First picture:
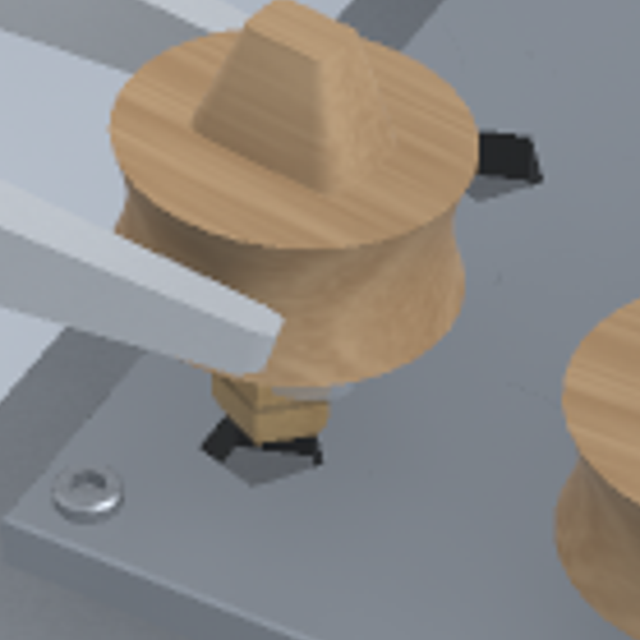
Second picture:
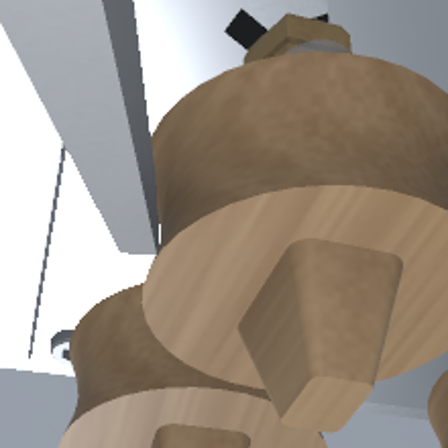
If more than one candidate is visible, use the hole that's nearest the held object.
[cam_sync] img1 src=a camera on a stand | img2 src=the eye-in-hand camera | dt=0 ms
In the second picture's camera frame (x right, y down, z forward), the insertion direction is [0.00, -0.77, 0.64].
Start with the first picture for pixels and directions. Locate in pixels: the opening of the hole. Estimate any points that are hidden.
(264, 442)
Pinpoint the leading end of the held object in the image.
(274, 410)
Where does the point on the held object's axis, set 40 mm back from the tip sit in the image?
(301, 36)
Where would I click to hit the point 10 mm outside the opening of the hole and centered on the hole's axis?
(265, 356)
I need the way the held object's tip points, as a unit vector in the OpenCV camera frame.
[-0.02, 0.78, 0.63]
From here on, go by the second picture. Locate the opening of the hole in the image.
(281, 27)
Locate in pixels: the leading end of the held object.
(299, 46)
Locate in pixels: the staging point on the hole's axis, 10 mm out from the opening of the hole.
(281, 99)
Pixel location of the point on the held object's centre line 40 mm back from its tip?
(325, 396)
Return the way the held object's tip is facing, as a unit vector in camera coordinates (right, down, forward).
[-0.05, -0.79, 0.61]
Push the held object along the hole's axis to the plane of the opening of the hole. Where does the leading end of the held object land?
(299, 30)
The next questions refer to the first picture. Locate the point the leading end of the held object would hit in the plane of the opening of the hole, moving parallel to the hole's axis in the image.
(274, 429)
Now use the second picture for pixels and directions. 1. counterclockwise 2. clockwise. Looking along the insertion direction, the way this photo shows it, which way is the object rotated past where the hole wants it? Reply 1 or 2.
2
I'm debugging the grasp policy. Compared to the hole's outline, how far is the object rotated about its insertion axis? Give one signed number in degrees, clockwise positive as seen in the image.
9°
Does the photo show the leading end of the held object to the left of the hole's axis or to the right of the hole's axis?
Right
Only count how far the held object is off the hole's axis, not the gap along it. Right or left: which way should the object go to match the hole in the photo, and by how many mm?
Left, 1.8 mm
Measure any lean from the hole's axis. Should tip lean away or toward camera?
away
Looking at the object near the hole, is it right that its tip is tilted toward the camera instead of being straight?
Yes
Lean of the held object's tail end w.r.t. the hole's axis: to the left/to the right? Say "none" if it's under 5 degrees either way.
none
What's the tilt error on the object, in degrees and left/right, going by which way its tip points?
3° left
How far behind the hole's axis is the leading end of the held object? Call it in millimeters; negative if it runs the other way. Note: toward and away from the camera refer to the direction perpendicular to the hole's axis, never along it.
0.4
